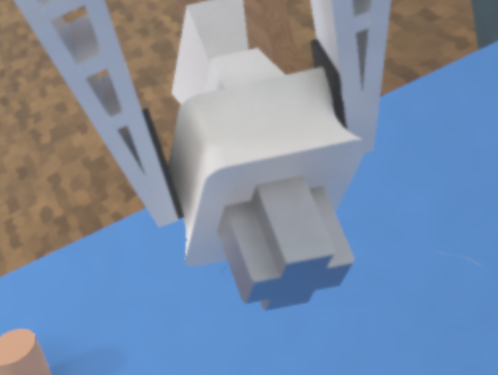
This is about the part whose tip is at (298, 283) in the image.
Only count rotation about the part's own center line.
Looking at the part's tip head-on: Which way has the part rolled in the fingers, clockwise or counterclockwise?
Clockwise
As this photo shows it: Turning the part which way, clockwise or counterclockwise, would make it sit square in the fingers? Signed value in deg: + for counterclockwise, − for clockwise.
16
